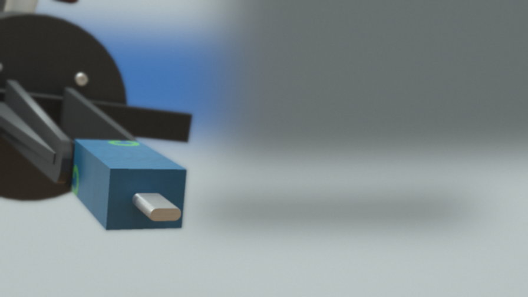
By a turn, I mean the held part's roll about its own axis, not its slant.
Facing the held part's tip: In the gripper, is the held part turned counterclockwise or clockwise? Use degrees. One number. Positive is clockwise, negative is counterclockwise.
-4.1
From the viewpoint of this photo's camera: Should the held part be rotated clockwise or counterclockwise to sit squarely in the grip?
Clockwise
